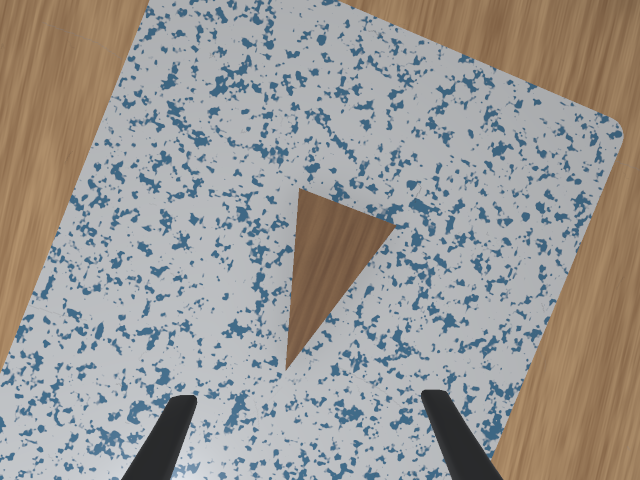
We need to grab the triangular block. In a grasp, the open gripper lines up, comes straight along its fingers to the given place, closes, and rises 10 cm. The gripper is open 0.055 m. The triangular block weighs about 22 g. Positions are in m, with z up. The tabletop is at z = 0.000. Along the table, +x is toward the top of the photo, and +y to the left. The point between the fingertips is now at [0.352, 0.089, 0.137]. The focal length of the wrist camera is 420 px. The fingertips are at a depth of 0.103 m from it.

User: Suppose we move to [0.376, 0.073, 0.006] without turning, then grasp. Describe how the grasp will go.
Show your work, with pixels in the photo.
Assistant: Open fingertips: [288, 260] and [387, 259]
Their height above the table: 0.006 m
Way in: clear.
The fingers overlap it by 0.009 m from their tips.
Width at the pads: 0.041 m
Once gripped, the pads press on it about 20° from head-on.
Weight: about 22 g
Center of mass: [326, 260]
The pads can hold that.
Answer: It's held firmly, and lifts cleanly.
